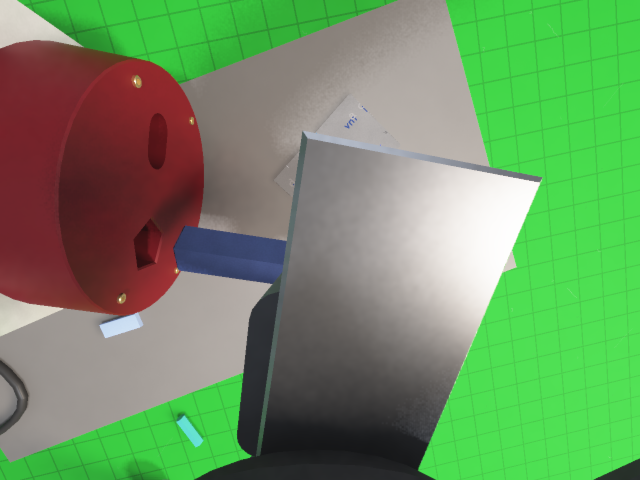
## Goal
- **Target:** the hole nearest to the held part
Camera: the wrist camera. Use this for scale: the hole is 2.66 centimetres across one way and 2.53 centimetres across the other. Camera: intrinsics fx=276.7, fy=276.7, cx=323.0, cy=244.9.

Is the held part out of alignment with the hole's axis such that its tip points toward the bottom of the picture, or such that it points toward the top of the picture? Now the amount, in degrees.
0°
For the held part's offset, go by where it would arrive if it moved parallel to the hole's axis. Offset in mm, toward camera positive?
5.6 mm
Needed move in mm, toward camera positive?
-5.6 mm
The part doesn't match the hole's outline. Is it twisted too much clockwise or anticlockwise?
anticlockwise
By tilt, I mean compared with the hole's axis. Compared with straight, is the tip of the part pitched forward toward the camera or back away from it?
The tip is pitched back away from the camera.
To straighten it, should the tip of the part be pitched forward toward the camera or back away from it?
The tip should be pitched forward toward the camera.
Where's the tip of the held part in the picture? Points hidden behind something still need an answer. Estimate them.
(183, 247)
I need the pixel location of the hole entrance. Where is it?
(149, 244)
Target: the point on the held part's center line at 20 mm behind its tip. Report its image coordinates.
(222, 253)
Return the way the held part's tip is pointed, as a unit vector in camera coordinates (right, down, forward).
[-0.99, -0.15, -0.05]
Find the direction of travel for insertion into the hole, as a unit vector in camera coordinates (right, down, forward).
[-0.98, -0.16, -0.08]
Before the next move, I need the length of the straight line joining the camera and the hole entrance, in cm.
17.2 cm
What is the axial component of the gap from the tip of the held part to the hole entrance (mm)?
19.1
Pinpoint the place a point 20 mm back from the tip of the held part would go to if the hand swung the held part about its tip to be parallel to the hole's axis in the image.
(222, 253)
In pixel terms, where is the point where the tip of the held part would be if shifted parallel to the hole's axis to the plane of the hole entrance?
(144, 241)
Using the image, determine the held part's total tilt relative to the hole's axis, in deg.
2
